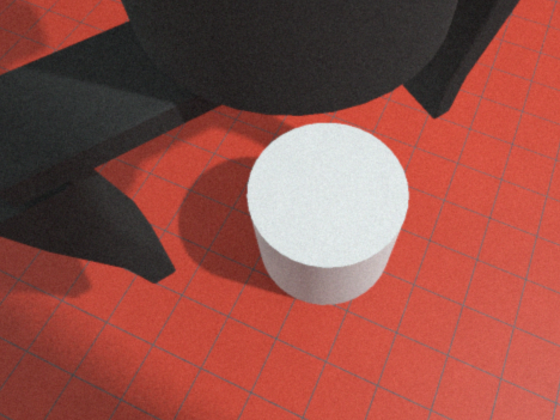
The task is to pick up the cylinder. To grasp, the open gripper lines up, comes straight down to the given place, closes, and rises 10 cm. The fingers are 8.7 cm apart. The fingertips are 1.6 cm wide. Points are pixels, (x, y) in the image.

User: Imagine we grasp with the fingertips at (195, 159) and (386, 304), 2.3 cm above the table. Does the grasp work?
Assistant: Yes
